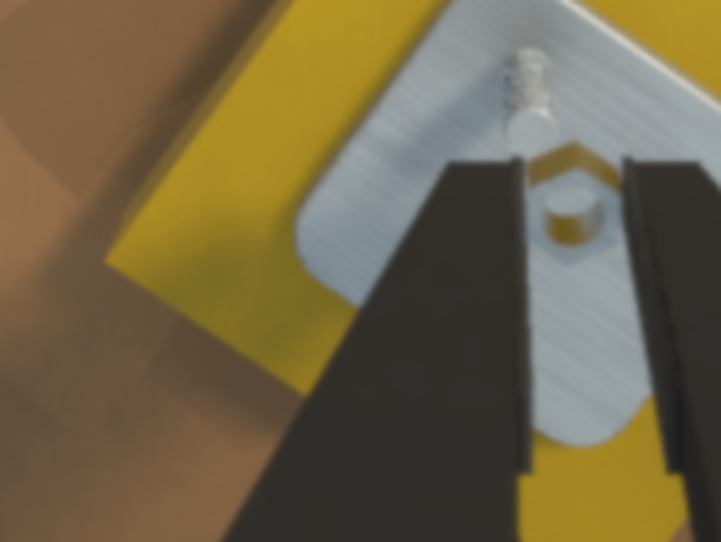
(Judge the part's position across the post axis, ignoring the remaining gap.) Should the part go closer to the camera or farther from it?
Closer
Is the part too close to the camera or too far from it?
Too far
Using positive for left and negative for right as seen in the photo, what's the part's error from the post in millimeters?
-3.4 mm
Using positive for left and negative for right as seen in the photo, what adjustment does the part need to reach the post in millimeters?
+3.4 mm
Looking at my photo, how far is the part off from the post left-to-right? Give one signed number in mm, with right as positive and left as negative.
+3.4 mm
